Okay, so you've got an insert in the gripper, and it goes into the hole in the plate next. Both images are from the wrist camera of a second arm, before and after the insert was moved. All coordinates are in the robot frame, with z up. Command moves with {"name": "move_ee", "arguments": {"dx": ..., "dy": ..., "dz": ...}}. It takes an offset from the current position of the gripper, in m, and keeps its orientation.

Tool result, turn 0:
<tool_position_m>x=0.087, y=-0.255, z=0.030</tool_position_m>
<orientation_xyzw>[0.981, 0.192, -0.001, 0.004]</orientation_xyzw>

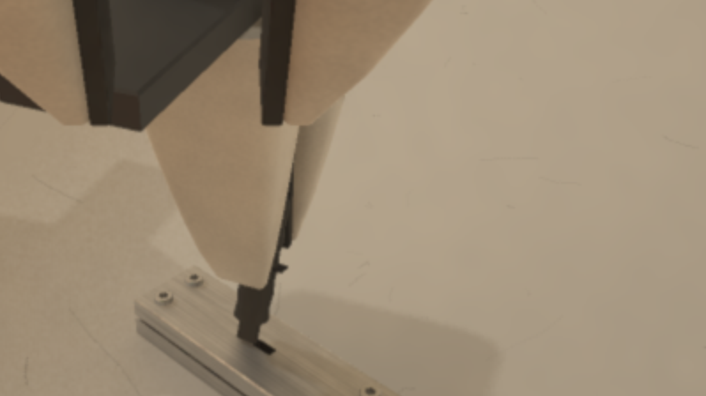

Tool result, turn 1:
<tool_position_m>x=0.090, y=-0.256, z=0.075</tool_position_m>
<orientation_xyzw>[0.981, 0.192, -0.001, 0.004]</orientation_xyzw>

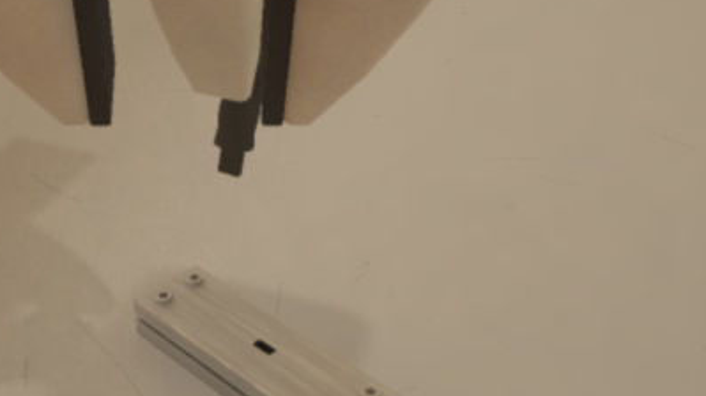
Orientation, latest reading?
[0.981, 0.192, -0.001, 0.004]
